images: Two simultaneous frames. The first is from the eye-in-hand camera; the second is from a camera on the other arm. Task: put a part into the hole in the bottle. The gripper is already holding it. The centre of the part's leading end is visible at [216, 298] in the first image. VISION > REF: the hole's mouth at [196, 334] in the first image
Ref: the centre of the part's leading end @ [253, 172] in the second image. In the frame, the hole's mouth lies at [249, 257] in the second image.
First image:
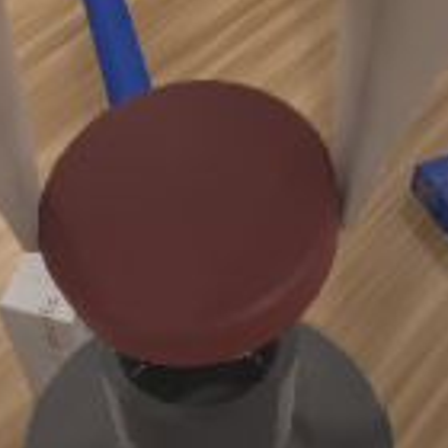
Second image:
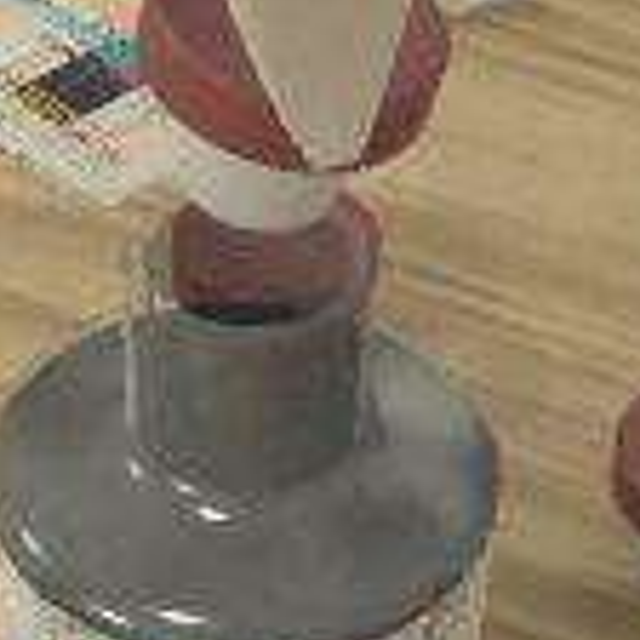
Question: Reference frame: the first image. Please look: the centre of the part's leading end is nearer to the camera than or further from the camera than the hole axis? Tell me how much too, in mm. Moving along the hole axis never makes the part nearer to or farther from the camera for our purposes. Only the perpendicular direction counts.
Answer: 2 mm nearer
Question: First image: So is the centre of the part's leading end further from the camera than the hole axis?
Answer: no
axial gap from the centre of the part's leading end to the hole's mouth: 13 mm
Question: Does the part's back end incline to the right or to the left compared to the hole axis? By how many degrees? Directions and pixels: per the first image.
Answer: 8 deg left
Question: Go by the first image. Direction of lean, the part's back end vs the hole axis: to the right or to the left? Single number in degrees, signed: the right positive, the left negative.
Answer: -8
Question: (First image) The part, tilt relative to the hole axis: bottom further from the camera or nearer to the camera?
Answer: further
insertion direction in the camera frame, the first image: [0.05, 0.56, 0.83]
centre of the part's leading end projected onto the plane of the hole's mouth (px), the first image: [218, 340]
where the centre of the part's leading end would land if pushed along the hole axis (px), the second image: [252, 240]
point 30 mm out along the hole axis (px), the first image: [188, 226]
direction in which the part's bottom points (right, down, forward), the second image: [-0.25, 0.60, 0.76]
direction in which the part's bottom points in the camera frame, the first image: [0.19, 0.40, 0.90]
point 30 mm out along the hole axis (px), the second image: [253, 93]
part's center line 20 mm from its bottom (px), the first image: [195, 238]
